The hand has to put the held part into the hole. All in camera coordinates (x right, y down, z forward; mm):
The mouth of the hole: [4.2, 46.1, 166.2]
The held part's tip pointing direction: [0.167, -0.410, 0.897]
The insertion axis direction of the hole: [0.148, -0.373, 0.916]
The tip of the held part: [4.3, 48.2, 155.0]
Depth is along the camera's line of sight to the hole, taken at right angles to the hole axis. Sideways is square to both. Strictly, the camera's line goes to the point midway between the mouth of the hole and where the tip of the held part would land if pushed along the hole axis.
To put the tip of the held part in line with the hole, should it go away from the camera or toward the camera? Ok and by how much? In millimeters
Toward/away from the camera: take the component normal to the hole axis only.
away, 2.5 mm
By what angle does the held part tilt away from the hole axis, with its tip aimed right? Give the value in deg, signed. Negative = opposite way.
1
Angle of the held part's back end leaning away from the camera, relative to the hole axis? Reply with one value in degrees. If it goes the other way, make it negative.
2
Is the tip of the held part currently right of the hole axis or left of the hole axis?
right
